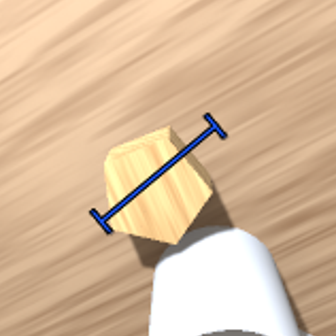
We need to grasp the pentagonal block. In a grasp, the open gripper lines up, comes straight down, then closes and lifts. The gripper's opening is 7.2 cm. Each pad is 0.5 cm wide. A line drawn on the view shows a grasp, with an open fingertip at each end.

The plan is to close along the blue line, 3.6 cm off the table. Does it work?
No
